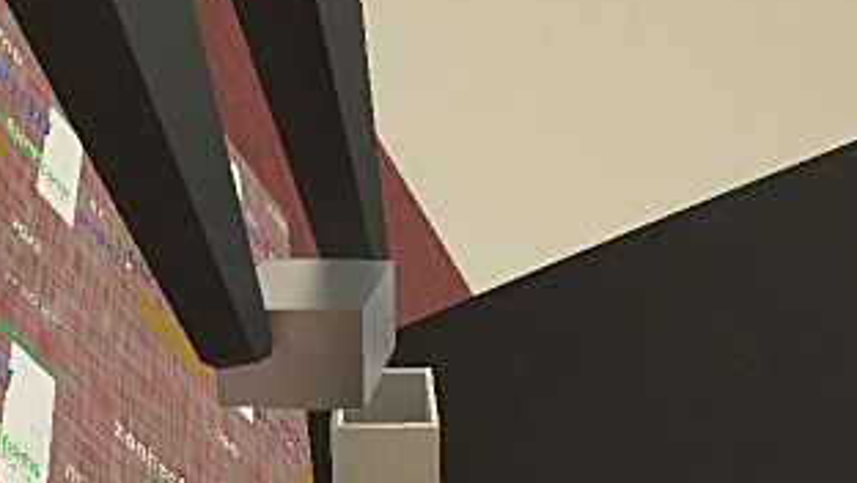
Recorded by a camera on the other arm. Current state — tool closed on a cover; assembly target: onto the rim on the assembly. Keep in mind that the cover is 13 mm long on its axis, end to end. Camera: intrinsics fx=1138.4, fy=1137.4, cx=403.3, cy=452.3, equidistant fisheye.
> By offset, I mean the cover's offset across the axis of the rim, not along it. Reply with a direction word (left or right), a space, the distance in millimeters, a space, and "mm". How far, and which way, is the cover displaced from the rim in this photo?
left 9.8 mm

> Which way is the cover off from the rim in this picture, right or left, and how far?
Left, 9.8 mm

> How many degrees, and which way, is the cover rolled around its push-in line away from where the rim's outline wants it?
9° clockwise.

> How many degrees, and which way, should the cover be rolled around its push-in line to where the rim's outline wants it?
9° counterclockwise.

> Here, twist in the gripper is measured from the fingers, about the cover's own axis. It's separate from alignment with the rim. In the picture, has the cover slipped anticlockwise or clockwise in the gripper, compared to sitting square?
anticlockwise

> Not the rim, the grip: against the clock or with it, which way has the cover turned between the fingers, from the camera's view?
against

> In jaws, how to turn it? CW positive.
+16°
